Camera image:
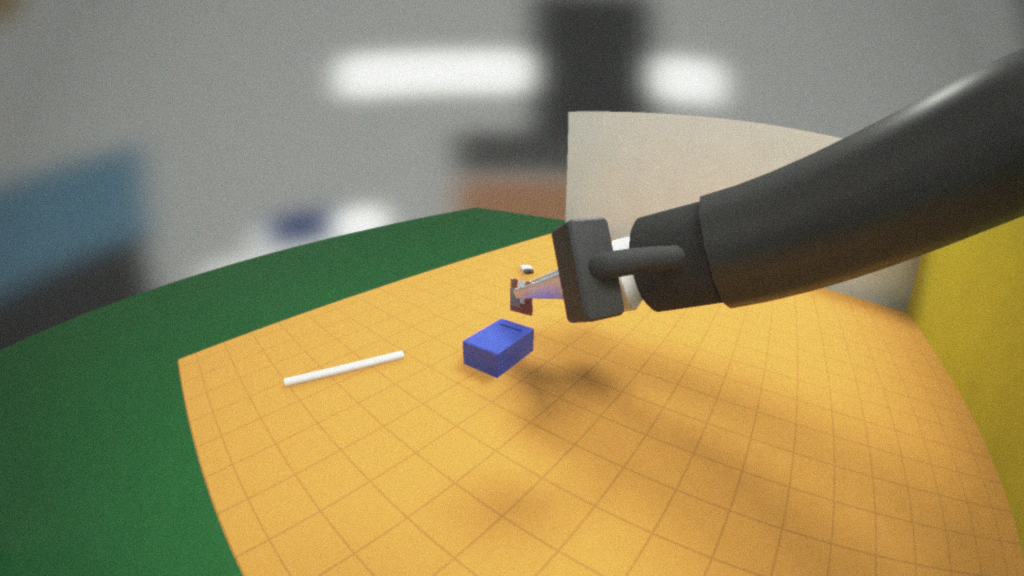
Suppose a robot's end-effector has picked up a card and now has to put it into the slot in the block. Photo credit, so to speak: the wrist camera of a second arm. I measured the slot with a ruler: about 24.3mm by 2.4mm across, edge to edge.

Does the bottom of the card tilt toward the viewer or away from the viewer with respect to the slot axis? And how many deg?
toward, 3.6°
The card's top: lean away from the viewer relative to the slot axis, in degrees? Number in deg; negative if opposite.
3.6
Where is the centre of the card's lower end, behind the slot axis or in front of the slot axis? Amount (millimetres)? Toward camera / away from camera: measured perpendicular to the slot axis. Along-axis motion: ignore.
behind, 11.9 mm
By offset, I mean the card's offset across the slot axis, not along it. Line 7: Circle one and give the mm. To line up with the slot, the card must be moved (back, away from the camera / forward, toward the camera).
Forward, toward the camera, 11.9 mm
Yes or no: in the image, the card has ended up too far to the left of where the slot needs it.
No
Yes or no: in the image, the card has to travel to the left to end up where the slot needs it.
Yes
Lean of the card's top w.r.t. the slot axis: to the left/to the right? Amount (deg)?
right, 0.6°
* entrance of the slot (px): (510, 327)
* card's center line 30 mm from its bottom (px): (521, 282)
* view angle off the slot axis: 62.6°
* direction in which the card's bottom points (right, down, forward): [-0.02, 0.95, 0.31]
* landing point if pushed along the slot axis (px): (520, 322)
